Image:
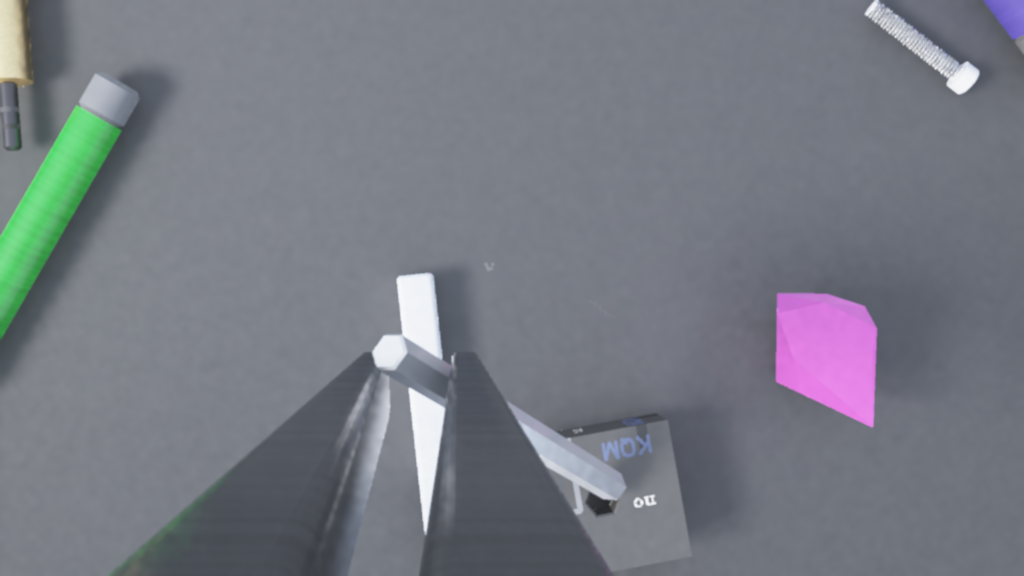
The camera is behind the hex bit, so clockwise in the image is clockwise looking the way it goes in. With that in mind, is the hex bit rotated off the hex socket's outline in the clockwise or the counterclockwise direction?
It's rotated off in the clockwise direction.
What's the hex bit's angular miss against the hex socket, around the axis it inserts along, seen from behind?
15 degrees clockwise
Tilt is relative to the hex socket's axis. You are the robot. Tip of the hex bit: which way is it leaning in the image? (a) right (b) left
a
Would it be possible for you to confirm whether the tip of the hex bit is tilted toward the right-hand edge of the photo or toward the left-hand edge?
It is tilted toward the right-hand edge.
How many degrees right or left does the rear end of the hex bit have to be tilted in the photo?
31° right.
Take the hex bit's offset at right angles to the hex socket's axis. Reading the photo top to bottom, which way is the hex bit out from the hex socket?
Toward the top
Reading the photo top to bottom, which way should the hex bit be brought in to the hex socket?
Toward the bottom
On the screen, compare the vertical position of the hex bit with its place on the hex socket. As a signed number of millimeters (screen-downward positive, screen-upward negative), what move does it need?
+3.1 mm
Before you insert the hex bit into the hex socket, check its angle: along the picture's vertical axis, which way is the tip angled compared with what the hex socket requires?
Down
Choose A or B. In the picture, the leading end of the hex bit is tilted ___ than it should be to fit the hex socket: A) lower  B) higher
A
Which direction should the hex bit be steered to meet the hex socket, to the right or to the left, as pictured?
It should be steered to the left.
